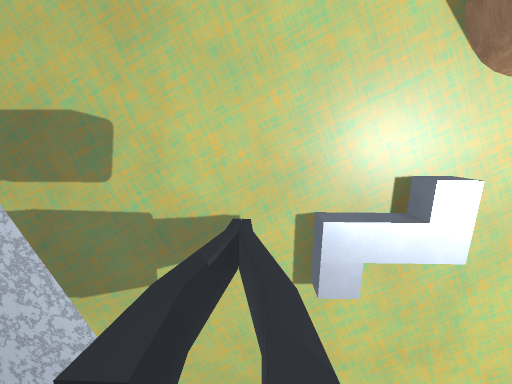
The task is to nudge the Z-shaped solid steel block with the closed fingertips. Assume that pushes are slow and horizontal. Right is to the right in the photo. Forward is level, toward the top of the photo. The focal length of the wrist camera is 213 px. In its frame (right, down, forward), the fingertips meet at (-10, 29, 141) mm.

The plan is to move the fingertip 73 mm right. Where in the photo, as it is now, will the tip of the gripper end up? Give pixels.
(352, 236)

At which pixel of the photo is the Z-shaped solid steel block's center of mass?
(386, 236)

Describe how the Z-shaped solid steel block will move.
It slides along with almost no turn.
